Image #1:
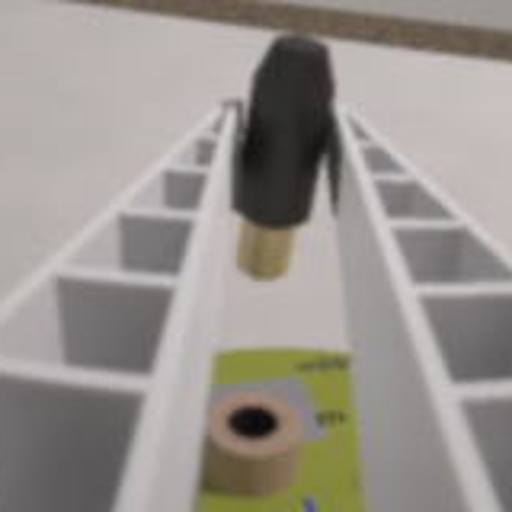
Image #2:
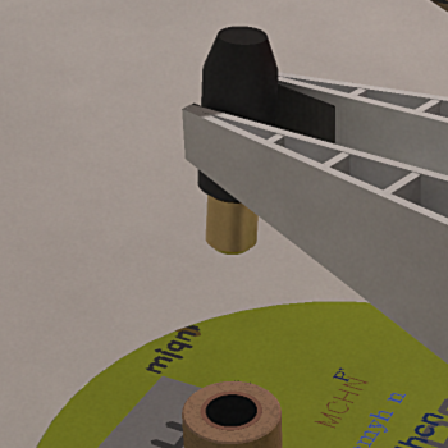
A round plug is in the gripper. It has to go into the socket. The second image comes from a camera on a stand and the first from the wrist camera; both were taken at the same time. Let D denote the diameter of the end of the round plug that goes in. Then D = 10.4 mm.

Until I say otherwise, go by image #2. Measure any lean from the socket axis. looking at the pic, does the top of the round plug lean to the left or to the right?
right
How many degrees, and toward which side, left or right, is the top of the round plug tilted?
5 degrees, right
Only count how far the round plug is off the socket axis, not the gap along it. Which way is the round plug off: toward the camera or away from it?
Toward the camera, 1.1 mm.
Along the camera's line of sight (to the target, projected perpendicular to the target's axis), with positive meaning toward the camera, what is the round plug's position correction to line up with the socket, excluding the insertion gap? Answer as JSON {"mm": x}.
{"mm": -1.1}
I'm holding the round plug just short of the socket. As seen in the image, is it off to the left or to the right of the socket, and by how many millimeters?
To the right, 1.5 mm
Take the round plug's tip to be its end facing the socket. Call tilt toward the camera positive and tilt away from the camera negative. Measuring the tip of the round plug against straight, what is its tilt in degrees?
+4°
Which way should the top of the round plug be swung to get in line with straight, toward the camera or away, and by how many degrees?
Toward the camera, 4°
